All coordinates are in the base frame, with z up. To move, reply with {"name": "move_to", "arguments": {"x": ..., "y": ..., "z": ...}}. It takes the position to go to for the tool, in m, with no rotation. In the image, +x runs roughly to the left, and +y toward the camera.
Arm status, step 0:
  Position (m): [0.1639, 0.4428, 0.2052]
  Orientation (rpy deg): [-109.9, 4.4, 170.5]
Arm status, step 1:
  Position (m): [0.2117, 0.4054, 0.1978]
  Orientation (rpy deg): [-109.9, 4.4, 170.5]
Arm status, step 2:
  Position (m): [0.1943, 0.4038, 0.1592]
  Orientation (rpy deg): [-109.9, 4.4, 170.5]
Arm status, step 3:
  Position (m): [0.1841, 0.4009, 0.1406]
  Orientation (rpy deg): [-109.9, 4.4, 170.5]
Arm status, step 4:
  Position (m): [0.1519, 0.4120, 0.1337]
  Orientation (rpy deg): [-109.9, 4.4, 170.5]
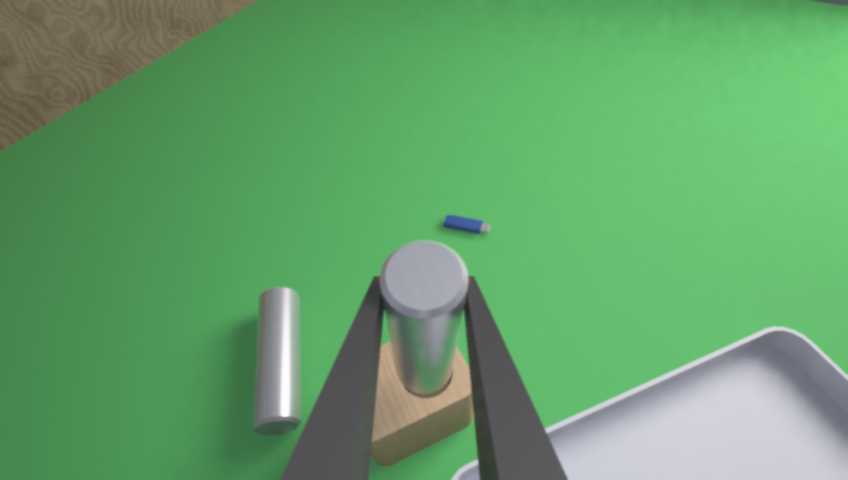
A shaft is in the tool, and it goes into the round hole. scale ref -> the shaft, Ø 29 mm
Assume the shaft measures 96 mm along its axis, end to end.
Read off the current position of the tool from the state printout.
[0.1519, 0.4120, 0.1337]
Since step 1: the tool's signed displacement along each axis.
[-0.0598, 0.0066, -0.0641]
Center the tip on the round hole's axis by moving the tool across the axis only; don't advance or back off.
{"name": "move_to", "arguments": {"x": 0.1514, "y": 0.4071, "z": 0.1337}}
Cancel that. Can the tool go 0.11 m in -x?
{"name": "move_to", "arguments": {"x": 0.0419, "y": 0.4120, "z": 0.1337}}
